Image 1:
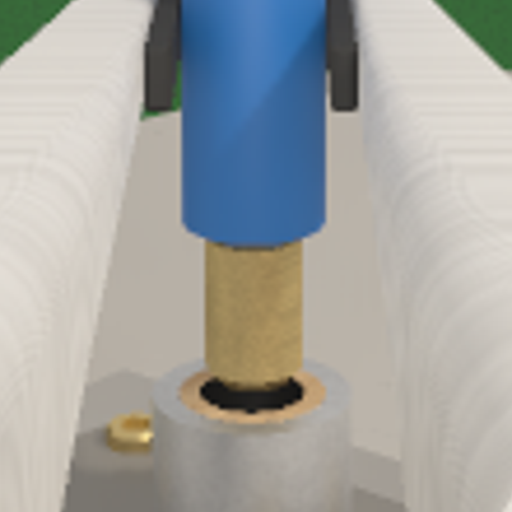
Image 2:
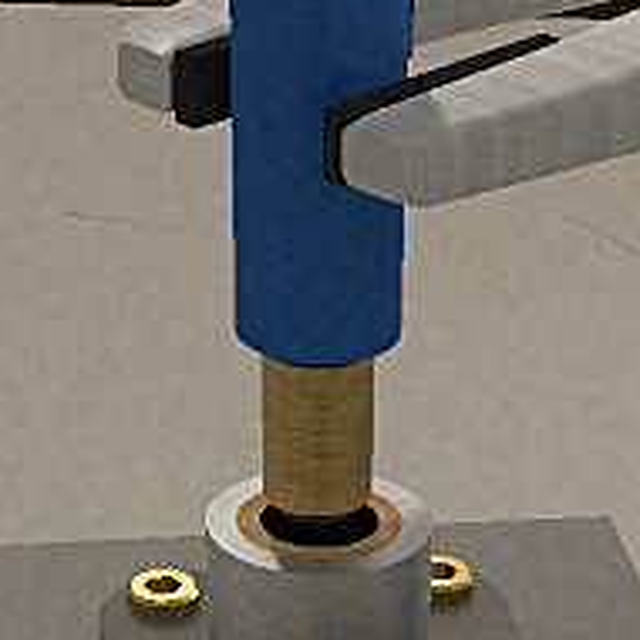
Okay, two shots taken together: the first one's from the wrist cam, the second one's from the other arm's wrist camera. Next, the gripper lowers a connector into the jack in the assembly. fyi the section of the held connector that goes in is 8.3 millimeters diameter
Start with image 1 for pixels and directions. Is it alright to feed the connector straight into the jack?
Yes. It's lined up and straight, so push it straight in.

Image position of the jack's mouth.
(252, 391)

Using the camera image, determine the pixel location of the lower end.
(253, 377)

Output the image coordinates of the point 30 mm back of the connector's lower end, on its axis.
(253, 36)

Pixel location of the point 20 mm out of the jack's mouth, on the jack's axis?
(251, 166)

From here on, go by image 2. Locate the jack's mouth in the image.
(319, 520)

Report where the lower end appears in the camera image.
(317, 505)

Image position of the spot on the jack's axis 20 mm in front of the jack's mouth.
(320, 266)

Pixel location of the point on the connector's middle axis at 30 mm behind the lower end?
(319, 108)

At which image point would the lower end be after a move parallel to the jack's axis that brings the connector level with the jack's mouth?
(317, 520)

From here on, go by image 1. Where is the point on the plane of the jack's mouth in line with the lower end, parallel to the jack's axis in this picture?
(254, 391)
